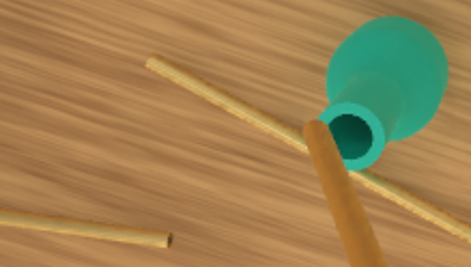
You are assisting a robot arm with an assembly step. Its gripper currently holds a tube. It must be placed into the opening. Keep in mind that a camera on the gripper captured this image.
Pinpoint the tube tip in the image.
[315, 131]

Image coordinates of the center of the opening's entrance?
[349, 137]

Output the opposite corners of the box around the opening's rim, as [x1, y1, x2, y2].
[325, 114, 372, 159]

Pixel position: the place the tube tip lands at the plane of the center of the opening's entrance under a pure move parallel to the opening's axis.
[341, 100]

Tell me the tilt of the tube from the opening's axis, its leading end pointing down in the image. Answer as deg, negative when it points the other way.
-7

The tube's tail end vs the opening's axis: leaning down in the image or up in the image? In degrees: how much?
down, 7°

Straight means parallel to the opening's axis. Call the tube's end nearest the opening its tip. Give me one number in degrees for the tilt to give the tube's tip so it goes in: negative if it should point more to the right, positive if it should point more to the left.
-20°

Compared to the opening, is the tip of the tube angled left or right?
Left.

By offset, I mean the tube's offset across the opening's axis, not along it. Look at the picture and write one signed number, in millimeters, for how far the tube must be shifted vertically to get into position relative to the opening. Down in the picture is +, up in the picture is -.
+7.9 mm

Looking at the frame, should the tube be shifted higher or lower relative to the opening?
Lower
